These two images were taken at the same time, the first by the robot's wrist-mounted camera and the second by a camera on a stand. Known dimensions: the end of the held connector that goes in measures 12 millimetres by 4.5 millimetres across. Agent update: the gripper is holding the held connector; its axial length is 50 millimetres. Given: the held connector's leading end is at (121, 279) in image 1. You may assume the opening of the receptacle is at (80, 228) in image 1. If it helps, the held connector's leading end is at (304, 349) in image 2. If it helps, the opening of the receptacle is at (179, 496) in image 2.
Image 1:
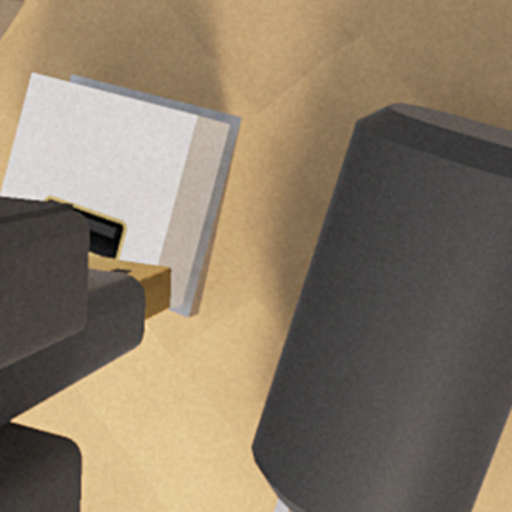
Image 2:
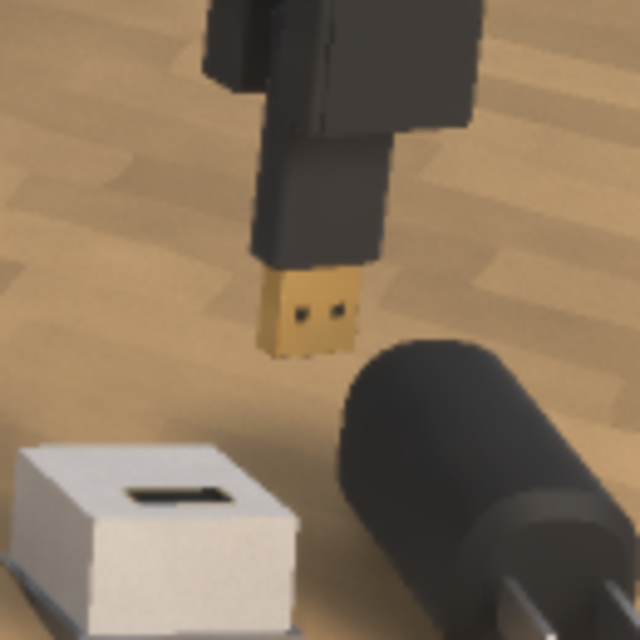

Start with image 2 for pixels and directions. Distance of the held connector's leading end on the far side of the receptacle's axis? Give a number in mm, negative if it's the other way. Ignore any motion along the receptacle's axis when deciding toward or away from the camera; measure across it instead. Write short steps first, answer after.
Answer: Image 2: tip at (304, 349), receptacle at (179, 496)
Image 1: tip at (121, 279), receptacle at (80, 228)
Let g be the gap along the axis, d the offset away from image 2's camera, and s the offset to the right in image 2
s ≈ 14.3 mm
In image 2 it looks 19.5 mm out along the axis: 0.95 g + 0.3 d = 19.5
In image 1 it looks -4.2 mm out along the axis: 0.46 g - 0.63 d - 0.63 s = -4.2
Solving: g = 18.6 mm, d = 6.0 mm
=> 6.0
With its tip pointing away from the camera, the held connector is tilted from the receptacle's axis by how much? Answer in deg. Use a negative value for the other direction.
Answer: 5
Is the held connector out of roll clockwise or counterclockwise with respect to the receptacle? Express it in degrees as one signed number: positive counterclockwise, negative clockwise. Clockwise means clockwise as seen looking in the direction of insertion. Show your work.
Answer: Across its tip, its midline runs from (264, 353) to (344, 345)
Matched to the receptacle, that would run from (260, 349) to (349, 349)
So it's rolled about 12° counterclockwise
=> 12
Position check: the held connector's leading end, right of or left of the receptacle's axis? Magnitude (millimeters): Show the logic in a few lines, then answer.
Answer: Tip at (304, 349), receptacle at (179, 496)
Gap along the axis ≈ 18.7 mm
Pushed straight in, it lands at (295, 495)
Its miss has a component of 116.2 px right
Scale that way ≈ 8.15 px/mm
Offset = 116.2 / 8.15 = 14.3 mm
=> 14.3 mm right
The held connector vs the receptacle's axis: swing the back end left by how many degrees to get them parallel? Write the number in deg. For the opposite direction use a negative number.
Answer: 2
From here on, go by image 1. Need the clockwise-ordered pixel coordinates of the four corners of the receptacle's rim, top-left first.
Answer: (47, 197), (125, 224), (115, 262), (38, 232)
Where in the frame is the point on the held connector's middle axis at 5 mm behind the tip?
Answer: (101, 287)
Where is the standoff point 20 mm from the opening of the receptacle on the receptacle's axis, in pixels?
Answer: (4, 233)
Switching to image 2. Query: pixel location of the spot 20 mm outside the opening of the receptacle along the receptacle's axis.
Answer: (188, 339)
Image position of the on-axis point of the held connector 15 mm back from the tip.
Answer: (317, 235)
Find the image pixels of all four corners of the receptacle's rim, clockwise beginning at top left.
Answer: (123, 490), (218, 488), (235, 502), (139, 504)
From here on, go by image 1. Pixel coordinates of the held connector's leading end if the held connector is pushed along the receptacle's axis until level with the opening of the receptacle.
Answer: (180, 268)
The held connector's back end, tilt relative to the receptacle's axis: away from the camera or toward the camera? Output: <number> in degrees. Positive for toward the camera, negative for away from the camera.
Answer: -2
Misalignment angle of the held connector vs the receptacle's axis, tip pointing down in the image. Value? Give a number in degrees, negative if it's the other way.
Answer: -5
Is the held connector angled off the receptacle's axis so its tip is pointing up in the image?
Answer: yes
